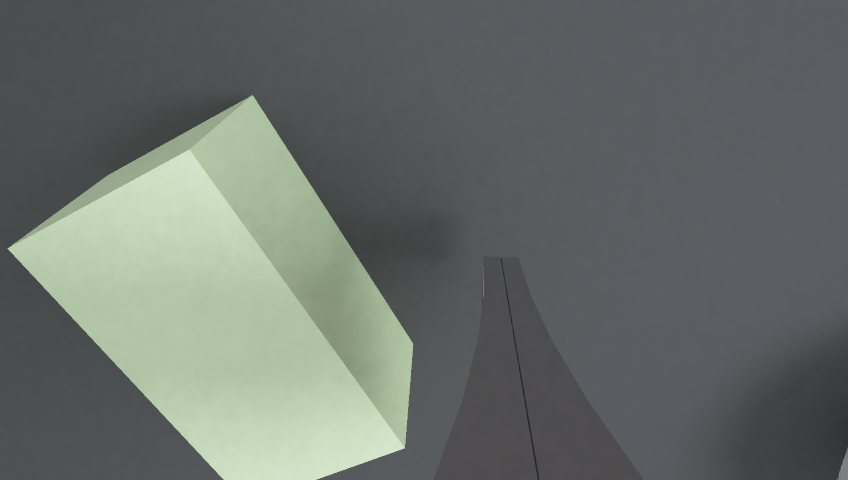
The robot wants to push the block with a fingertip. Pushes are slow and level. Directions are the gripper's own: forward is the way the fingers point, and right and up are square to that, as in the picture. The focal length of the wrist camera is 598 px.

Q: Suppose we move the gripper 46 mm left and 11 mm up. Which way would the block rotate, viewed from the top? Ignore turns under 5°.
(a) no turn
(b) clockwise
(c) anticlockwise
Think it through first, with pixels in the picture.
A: The push goes from [498, 286] to [251, 235].
In the picture, it goes mostly left.
The center of mass is at [249, 305]. Projected to the push's height, it's at [243, 317].
The push's line passes above the center of mass.
Pushing left, above the center of mass, turns it counterclockwise.
Answer: c
